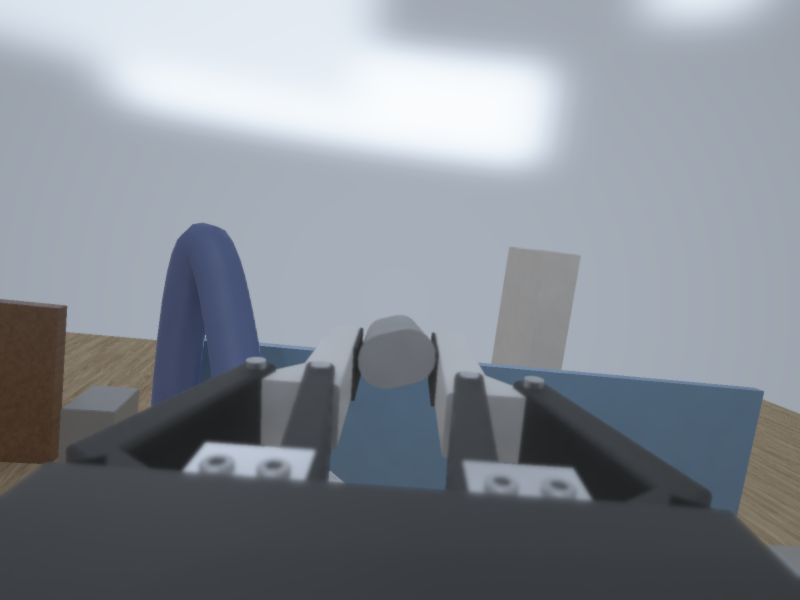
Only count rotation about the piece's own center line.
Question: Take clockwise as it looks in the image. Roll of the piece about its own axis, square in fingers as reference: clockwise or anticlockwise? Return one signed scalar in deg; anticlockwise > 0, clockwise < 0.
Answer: 16
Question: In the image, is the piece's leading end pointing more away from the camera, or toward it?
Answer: Away
